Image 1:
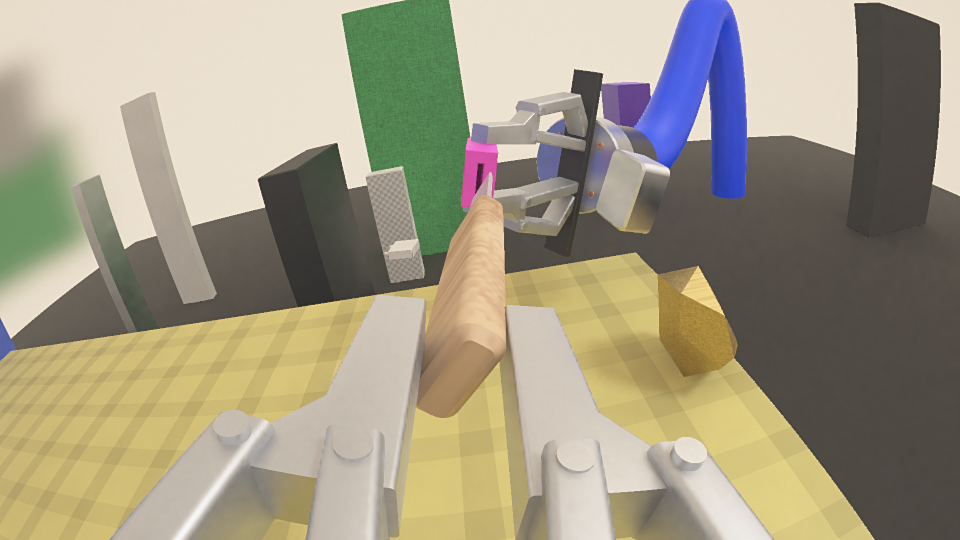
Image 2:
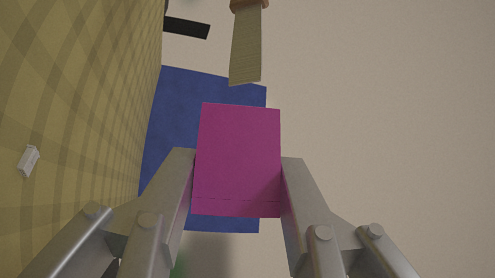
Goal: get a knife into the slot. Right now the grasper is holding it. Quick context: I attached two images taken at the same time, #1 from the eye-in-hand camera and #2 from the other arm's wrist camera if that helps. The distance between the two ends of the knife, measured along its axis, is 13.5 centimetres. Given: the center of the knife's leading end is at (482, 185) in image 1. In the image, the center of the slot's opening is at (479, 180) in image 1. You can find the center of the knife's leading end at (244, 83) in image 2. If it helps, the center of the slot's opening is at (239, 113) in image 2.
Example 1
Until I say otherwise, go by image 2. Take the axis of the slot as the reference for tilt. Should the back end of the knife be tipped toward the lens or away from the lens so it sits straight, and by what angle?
Toward the lens, 2°
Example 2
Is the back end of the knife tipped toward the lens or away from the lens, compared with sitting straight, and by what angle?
Away from the lens, 2°
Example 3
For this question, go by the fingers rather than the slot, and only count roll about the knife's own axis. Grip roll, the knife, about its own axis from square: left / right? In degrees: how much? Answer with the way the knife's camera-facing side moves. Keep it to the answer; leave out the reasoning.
26° left
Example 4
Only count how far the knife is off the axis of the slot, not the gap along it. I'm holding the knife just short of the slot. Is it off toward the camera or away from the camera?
It's off toward the camera.
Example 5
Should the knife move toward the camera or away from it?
away
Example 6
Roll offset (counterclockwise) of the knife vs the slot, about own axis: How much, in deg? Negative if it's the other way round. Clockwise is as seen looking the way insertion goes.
-26
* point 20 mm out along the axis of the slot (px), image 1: (479, 190)
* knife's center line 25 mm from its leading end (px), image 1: (480, 200)
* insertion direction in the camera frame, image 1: [0.00, -0.43, 0.90]
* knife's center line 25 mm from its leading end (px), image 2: (246, 41)
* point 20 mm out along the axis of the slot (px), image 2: (242, 72)
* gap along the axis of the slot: 13.6 mm
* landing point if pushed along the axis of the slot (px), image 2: (242, 112)
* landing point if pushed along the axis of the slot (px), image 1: (482, 178)
